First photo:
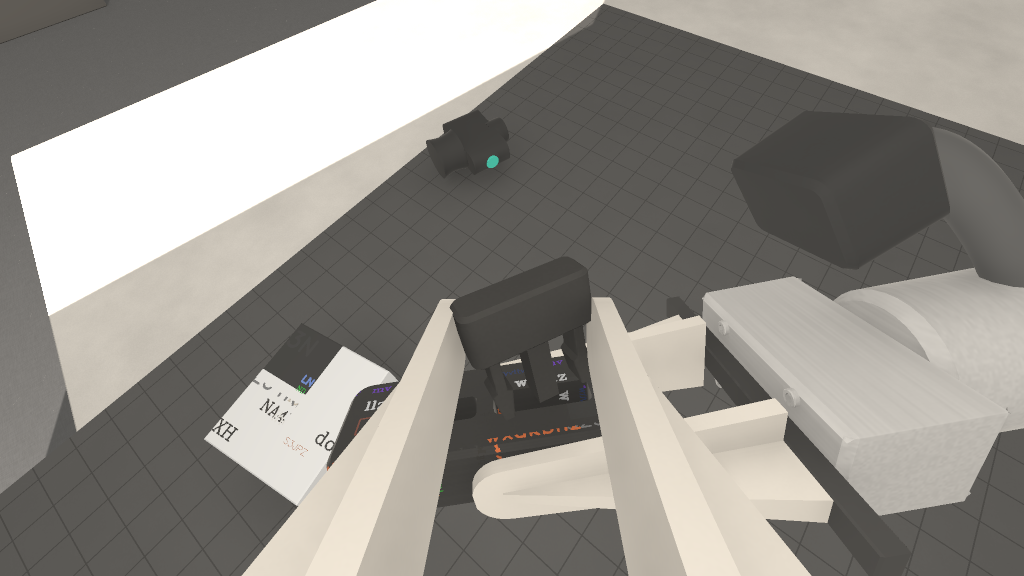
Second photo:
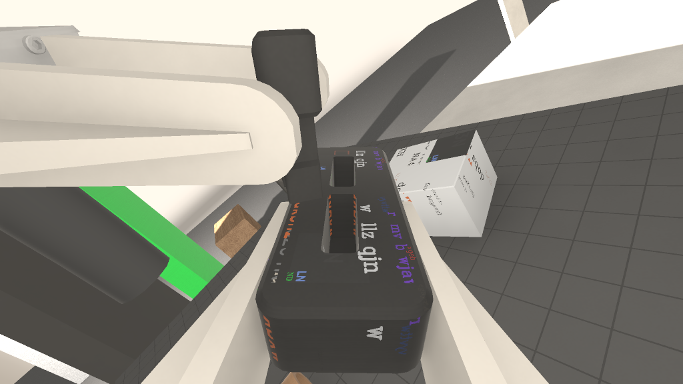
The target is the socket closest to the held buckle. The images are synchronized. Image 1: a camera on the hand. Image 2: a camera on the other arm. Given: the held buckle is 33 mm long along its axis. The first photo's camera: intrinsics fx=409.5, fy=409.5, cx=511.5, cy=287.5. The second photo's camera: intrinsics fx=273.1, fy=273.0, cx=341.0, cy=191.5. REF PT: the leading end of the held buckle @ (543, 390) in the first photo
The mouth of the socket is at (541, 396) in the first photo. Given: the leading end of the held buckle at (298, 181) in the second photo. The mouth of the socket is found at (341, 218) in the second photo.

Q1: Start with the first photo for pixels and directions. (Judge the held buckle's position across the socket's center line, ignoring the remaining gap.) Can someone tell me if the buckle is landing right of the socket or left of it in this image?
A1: It's landing right of it.
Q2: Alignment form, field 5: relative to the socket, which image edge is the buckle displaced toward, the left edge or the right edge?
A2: Right edge
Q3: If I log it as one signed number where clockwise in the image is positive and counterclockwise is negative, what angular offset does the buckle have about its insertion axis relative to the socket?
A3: -19°
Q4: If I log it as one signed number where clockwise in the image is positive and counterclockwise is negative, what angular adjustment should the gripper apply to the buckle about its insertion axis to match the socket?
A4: 19°
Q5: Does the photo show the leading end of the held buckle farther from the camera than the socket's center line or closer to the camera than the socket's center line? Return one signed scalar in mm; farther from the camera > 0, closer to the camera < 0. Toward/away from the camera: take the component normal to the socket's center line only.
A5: -11.1
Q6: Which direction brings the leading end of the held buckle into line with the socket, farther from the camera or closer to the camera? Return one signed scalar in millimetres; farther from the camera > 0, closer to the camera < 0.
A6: 11.1
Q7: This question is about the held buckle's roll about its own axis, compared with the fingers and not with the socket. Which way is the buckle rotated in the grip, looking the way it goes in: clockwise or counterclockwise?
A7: counterclockwise
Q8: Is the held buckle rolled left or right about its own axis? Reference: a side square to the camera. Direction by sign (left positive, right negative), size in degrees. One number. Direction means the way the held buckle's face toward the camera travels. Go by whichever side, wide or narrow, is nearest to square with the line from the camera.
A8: -17
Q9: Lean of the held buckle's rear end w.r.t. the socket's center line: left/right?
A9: Left
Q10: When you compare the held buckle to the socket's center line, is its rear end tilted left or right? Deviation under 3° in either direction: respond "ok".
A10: Left
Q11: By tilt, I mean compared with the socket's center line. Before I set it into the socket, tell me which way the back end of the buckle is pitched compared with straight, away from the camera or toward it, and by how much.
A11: Toward the camera by 3°
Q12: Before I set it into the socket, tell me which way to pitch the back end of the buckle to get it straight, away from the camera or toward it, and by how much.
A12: Away from the camera by 3°
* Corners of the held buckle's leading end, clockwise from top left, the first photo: (495, 401), (576, 362), (591, 379), (506, 421)
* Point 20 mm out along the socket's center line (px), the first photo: (533, 341)
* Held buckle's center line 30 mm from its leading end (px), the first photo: (520, 295)
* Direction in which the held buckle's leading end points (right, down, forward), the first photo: [0.21, 0.84, 0.50]
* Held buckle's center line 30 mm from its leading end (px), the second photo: (278, 54)
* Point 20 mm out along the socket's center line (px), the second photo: (339, 151)
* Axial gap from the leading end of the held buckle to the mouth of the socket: 12.0 mm
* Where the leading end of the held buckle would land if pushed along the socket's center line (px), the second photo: (302, 219)
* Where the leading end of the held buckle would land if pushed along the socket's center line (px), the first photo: (548, 423)
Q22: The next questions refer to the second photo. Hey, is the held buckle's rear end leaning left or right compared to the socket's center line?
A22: Left
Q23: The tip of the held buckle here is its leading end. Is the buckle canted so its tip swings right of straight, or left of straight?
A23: Right
